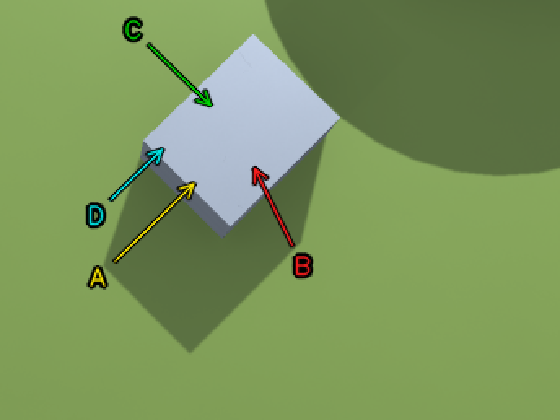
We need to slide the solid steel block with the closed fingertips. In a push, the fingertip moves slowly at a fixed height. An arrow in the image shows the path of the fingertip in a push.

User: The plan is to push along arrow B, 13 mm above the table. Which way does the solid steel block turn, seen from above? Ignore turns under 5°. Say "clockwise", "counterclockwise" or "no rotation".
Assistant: no rotation
